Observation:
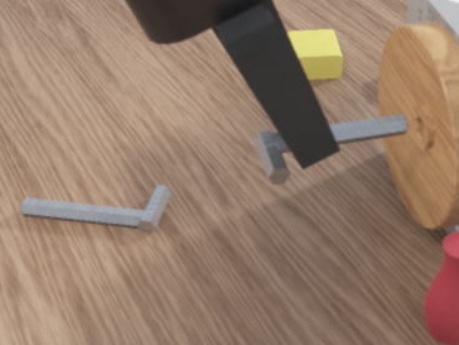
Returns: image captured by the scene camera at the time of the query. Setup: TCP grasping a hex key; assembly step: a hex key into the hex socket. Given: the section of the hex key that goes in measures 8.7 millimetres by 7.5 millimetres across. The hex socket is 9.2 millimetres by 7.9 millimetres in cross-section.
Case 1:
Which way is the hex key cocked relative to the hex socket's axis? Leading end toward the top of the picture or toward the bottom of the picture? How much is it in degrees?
0°
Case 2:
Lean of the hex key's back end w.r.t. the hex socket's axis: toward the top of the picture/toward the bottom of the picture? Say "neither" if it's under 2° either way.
neither
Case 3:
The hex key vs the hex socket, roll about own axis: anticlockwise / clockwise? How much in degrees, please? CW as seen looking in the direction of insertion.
Can't tell exactly from this view: probably between 21° clockwise and 7° anticlockwise. I'd look again from closer, or from another side.
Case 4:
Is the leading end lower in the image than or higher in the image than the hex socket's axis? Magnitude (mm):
2.3 mm higher
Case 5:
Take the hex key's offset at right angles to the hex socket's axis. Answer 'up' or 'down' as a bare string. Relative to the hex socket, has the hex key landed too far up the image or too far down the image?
up
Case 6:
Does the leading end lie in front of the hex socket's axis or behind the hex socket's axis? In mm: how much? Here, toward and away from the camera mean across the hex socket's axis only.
2.0 mm in front
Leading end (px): (404, 124)
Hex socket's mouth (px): (419, 127)
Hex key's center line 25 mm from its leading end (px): (347, 132)
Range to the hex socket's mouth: 35.6 cm
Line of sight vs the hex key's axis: 71°
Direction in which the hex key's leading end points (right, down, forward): [0.96, -0.12, 0.26]
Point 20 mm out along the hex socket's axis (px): (374, 134)
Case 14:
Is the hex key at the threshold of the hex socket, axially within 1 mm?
No
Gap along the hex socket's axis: 6.9 mm
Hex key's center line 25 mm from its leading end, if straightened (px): (347, 132)
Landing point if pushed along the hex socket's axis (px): (420, 121)
